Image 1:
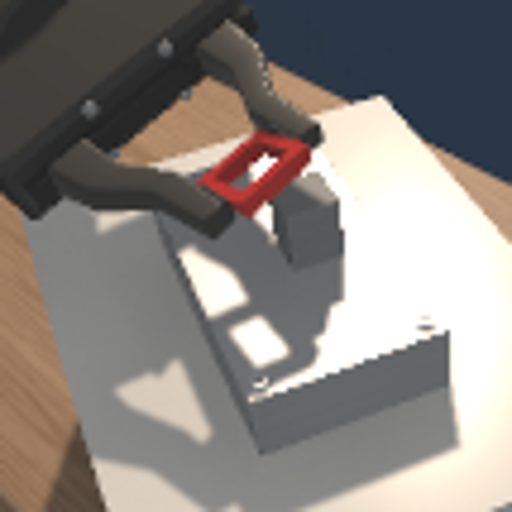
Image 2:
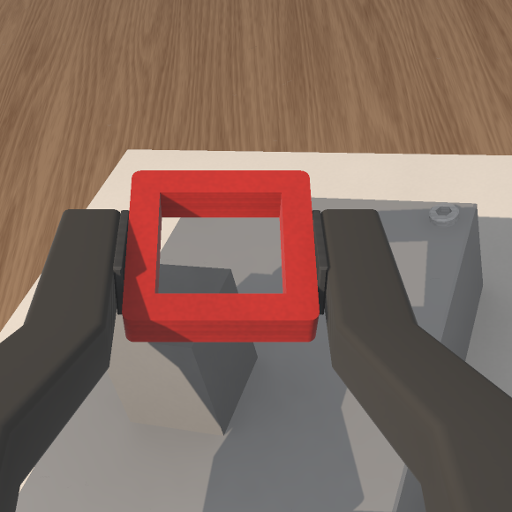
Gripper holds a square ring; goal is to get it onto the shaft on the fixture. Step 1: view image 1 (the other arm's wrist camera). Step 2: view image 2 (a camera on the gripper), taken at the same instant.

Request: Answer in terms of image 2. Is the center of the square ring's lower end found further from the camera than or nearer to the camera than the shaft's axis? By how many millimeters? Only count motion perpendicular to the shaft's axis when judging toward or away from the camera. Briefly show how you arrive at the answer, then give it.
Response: Image 2: bottom at x=220, y=265, shaft at x=162, y=302
Image 1: bottom at x=258, y=180, shaft at x=302, y=192
Let g be the gap along the axis, d the offset away from image 2's camera, and s the offset to the right in image 2
s ≈ 10.8 mm
In image 2 it looks 2.1 mm out along the axis: 0.77 g + 0.64 d - 0.03 s = 2.1
In image 1 it looks 5.8 mm out along the axis: 0.81 g - 0.38 d - 0.45 s = 5.8
Solving: g = 9.5 mm, d = -7.7 mm
Final answer: Nearer, 7.7 mm

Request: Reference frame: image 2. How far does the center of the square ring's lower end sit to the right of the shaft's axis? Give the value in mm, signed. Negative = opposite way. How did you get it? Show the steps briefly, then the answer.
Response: Bottom at x=220, y=265, shaft at x=162, y=302
Gap along the axis ≈ 9.6 mm
Pushed straight on, it lands at x=234, y=309
Its miss has a component of 66.0 px to the right
Scale that way ≈ 6.12 px/mm
Offset = 66.0 / 6.12 = 10.8 mm
Final answer: 10.8

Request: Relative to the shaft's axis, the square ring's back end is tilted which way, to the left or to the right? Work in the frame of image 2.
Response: Right

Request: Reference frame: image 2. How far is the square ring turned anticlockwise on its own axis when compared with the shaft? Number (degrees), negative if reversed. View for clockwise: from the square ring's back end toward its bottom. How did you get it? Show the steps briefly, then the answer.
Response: Across its bottom, its midline runs from x=130, y=265 to x=310, y=265
Matched to the shaft, that would run from x=136, y=241 to x=307, y=289
So it's rolled about 19° anticlockwise
Final answer: 19

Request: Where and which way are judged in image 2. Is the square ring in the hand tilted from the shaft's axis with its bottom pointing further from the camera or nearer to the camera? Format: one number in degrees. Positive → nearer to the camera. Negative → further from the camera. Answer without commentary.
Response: -17

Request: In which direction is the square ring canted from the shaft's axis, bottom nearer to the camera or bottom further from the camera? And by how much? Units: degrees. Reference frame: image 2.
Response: Further, 17°
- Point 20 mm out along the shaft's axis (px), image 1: x=295, y=139
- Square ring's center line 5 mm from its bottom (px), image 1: x=251, y=167
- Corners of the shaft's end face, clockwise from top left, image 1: x=266, y=186, x=319, y=169, x=340, y=199, x=284, y=217
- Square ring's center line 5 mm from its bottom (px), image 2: x=220, y=246
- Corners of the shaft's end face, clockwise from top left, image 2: x=136, y=262, x=230, y=269, x=191, y=347, x=91, y=336
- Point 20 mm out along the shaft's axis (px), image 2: x=126, y=208
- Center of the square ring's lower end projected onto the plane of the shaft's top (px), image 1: x=263, y=205

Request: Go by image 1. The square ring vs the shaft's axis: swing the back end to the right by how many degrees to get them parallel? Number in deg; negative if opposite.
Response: 19

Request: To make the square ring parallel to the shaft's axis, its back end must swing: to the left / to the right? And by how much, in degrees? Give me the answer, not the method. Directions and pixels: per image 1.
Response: Right, 19°
